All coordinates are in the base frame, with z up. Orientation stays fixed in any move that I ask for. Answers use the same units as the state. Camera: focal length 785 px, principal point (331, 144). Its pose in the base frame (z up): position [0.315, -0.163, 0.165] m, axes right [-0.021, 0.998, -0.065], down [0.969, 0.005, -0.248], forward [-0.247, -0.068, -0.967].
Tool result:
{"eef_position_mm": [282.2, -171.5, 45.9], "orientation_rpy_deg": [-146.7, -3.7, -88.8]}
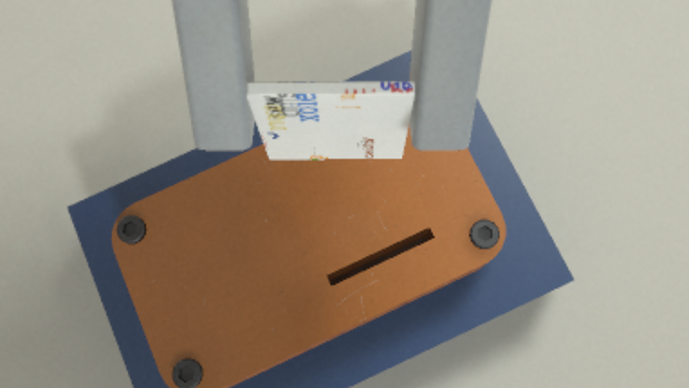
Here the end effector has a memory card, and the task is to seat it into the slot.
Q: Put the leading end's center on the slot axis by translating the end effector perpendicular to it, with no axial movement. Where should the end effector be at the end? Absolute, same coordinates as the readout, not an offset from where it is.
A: [297.3, -163.4, 45.9]
